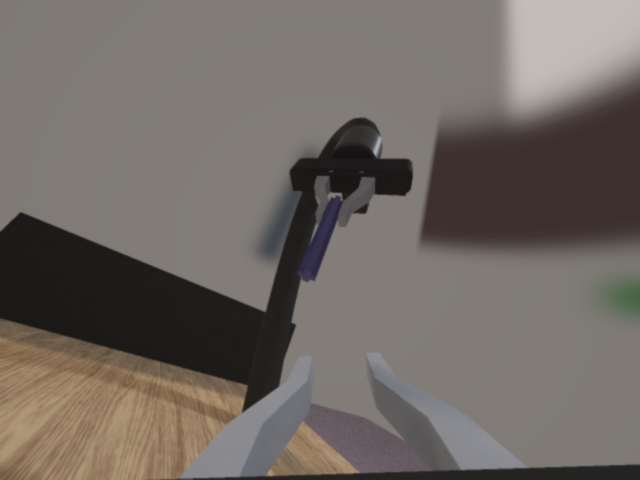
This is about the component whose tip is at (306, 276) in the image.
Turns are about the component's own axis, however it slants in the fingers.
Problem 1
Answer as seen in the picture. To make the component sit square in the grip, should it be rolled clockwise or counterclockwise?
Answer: Counterclockwise
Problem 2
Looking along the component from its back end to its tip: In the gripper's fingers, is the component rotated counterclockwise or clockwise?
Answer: Counterclockwise
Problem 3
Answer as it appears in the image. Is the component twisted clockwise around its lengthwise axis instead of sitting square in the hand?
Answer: Yes
